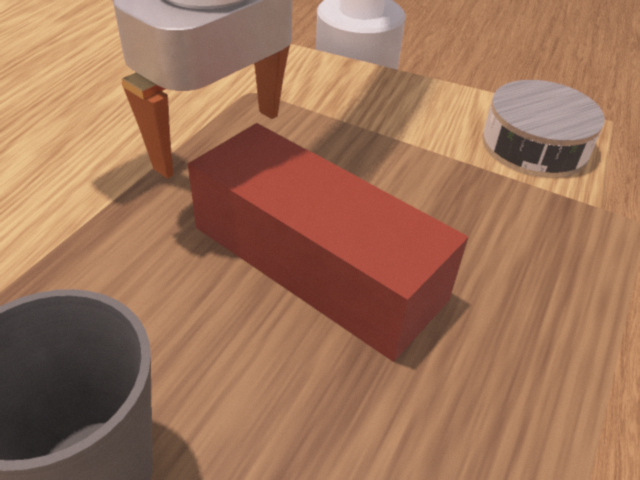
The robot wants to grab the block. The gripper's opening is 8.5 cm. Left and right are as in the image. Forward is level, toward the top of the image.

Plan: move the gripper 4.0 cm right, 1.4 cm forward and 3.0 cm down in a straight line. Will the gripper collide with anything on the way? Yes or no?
Yes
